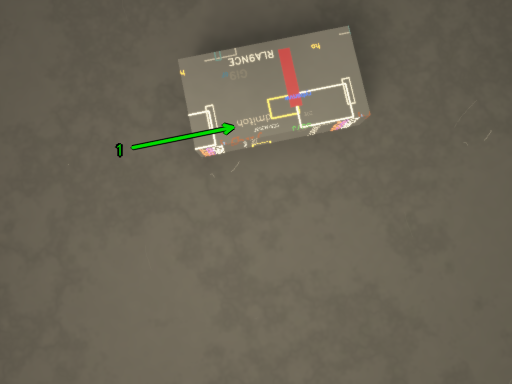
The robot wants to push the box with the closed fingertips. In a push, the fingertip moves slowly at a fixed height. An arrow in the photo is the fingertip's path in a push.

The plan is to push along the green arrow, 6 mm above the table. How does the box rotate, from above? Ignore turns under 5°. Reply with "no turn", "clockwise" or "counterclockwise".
counterclockwise

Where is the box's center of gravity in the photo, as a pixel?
(272, 93)
